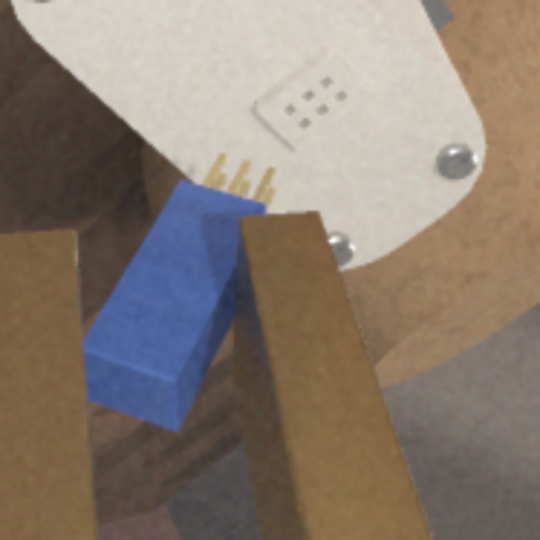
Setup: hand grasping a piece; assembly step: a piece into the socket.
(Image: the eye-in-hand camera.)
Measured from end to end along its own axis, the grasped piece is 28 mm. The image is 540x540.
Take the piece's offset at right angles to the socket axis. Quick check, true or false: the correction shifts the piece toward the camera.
False
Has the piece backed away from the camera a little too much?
No
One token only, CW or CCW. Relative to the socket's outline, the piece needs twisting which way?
CCW
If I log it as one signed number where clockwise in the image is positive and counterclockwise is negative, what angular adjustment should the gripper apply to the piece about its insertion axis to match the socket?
-40°
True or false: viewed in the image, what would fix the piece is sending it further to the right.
True
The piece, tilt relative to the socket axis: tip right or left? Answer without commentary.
Right
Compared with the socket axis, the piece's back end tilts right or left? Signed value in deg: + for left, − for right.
29
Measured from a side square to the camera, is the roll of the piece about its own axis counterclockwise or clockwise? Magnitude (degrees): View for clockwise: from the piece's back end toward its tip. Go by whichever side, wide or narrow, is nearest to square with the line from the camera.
21° counterclockwise
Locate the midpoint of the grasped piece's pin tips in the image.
(247, 173)
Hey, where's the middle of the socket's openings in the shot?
(315, 104)
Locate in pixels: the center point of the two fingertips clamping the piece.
(157, 307)
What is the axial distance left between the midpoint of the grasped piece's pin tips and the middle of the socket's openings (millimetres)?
12.9
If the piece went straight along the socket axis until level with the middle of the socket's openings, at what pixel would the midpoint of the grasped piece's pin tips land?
(228, 94)
